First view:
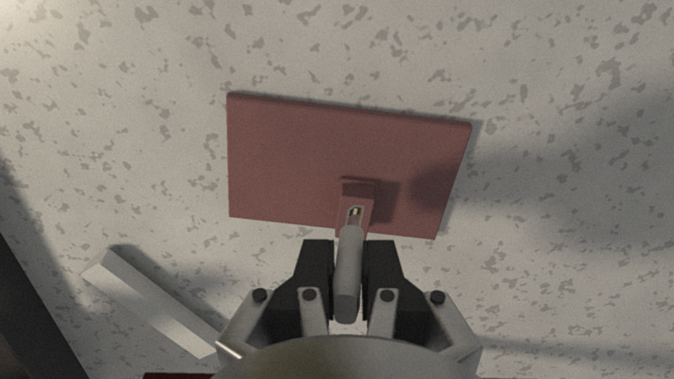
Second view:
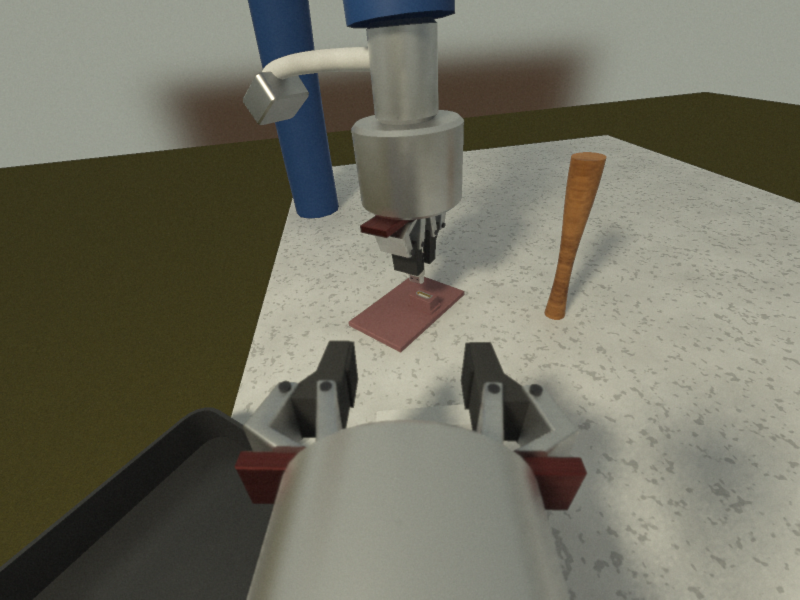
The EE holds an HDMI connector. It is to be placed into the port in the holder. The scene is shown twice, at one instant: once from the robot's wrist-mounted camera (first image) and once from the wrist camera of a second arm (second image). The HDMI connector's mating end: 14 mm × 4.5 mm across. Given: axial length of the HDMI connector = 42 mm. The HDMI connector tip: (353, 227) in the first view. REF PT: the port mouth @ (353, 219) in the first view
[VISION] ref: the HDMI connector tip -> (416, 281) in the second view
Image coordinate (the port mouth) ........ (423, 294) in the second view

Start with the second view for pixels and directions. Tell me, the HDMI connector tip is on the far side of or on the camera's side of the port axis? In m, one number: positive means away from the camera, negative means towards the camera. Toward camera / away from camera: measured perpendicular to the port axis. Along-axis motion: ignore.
0.003

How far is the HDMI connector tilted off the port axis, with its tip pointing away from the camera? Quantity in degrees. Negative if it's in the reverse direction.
2.8

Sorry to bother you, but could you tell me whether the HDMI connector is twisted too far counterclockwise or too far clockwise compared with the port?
Counterclockwise

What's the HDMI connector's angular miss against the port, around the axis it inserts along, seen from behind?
7.6 degrees counterclockwise

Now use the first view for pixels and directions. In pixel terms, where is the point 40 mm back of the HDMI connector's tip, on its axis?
(345, 304)

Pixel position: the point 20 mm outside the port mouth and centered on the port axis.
(354, 251)

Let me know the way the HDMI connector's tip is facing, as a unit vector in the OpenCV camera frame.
[0.09, -0.57, 0.82]

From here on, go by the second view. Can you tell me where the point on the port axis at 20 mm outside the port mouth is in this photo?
(422, 276)

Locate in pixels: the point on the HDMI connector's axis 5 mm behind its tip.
(415, 276)

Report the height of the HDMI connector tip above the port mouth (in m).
0.013 m

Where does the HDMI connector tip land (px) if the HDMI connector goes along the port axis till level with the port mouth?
(417, 293)

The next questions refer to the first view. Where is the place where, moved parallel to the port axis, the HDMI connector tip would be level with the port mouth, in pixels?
(353, 207)
